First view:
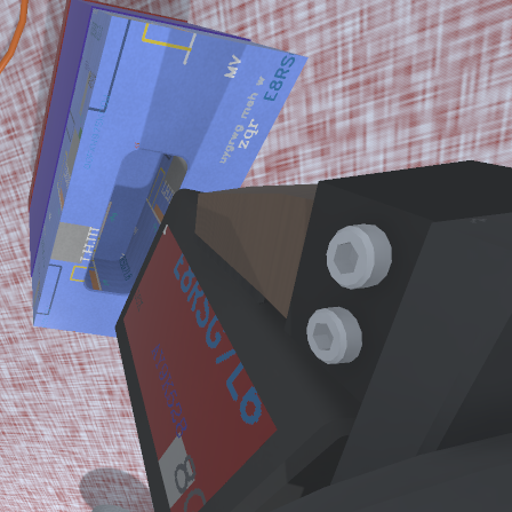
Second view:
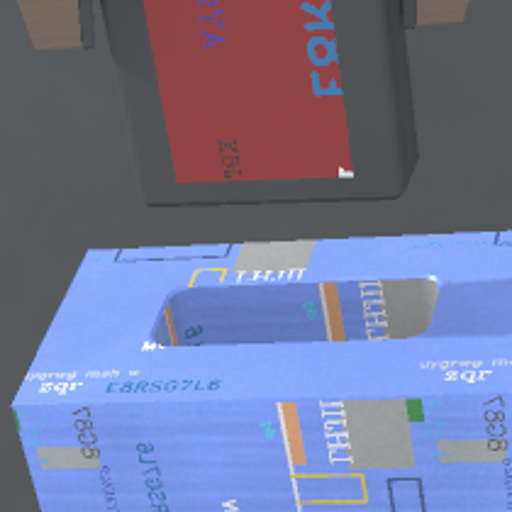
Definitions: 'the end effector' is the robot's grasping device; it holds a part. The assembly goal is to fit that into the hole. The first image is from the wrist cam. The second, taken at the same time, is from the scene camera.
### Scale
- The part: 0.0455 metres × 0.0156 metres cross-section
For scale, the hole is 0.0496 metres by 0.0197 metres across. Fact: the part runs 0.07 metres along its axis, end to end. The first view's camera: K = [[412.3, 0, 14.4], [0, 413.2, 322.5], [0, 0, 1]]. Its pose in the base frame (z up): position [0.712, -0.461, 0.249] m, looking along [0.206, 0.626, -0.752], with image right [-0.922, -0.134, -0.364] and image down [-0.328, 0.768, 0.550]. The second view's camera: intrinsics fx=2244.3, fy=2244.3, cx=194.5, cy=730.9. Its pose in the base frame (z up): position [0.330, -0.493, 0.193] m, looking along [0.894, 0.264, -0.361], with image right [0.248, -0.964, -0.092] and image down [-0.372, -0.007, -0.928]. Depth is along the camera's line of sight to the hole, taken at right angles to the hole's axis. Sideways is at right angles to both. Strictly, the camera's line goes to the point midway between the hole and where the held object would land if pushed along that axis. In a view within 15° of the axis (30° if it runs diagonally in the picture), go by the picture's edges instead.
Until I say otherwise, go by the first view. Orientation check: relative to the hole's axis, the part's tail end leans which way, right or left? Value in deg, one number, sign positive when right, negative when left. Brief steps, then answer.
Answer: Tip at [167, 271]
50 mm back along its center line: [233, 419]
If it were straight, that would be at [241, 422]
The difference has a component of 6.7 px left
At about 6.05 px/mm, that's 6.7 / 6.05 = 1.1 mm
Its tail end leans asin(1.1 / 50) = 1° that way, so its tip points right
=> -1
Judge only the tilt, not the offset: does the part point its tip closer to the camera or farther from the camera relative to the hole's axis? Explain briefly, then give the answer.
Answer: If it were straight, the part would be seen about 37° from end-on
It's seen about 35° from end-on
Its tail end leans 37 - 35 = 2° closer to the camera, so its tip points farther from the camera
=> Farther
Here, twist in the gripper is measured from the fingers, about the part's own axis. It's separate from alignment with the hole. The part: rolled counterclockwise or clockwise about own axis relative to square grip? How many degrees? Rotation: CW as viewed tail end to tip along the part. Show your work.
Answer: Across its tip, its midline runs from [144, 266] to [189, 275]
Square in the fingers, that would run from [142, 273] to [192, 268]
So it's rolled about 19° clockwise
=> Clockwise, 19 degrees
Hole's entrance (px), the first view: [131, 231]
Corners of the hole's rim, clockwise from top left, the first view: [127, 147], [193, 159], [134, 296], [81, 288]
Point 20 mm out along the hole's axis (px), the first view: [145, 263]
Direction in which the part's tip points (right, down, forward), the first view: [0.05, -0.63, 0.78]
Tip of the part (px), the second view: [279, 185]
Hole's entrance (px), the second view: [294, 310]
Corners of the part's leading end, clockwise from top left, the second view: [167, 171], [413, 162], [398, 199], [146, 207]
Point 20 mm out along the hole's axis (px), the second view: [276, 208]
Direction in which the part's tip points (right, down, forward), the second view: [0.17, 0.76, 0.63]
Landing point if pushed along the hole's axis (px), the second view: [303, 321]
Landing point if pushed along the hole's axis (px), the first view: [145, 226]
